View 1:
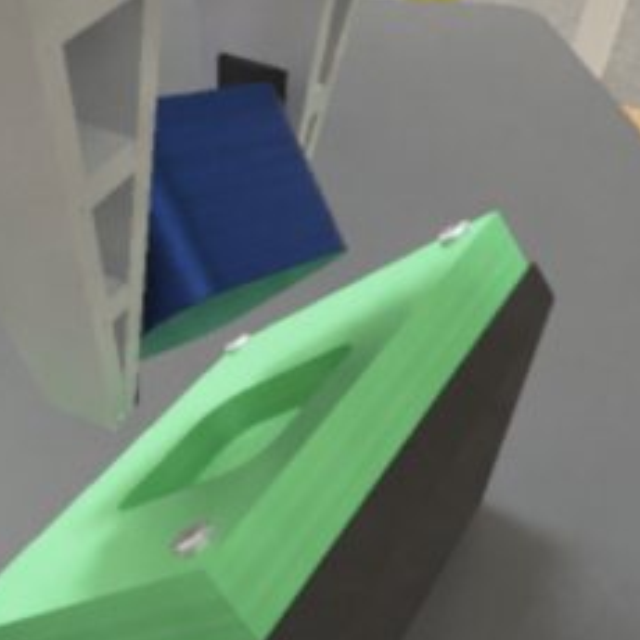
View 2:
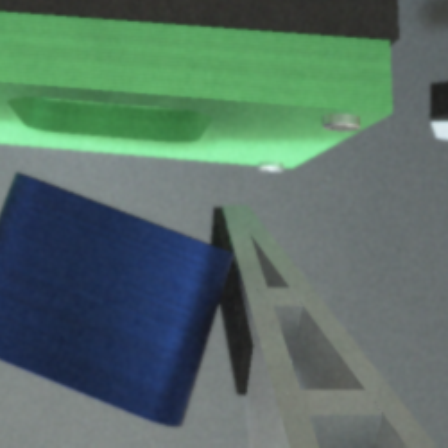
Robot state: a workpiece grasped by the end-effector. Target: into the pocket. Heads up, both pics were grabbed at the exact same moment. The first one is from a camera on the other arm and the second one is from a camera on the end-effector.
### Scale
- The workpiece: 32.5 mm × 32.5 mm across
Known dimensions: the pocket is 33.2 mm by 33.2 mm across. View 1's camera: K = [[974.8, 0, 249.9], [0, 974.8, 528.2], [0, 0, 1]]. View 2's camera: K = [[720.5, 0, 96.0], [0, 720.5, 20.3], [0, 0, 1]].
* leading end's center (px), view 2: x=121, y=213
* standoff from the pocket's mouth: 1.59 cm
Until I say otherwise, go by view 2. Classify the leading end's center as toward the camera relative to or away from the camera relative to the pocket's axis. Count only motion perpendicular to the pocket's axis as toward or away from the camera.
toward
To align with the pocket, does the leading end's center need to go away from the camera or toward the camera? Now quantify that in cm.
1.08 cm away
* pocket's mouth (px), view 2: x=110, y=122
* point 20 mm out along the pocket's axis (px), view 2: x=99, y=241
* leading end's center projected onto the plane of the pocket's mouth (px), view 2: x=129, y=112
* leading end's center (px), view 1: x=206, y=319
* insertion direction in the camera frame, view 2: [0.09, -0.95, 0.31]
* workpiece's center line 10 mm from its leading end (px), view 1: x=172, y=248
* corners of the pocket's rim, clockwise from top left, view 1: x=217, y=401, x=366, y=332, x=255, y=462, x=102, y=519
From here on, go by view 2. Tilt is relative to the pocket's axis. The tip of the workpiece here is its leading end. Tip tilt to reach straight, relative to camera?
2° away from the camera.
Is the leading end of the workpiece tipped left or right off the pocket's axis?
right
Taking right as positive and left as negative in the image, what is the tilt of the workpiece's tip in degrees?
15°
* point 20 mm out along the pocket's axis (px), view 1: x=152, y=311
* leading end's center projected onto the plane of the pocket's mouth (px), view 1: x=273, y=418
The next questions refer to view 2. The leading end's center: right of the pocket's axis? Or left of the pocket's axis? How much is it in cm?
0.30 cm right
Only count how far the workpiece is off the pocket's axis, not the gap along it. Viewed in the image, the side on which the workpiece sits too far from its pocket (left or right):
Right
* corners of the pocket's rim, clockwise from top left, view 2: x=0, y=94, x=217, y=111, x=196, y=144, x=28, y=130
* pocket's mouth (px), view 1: x=233, y=427
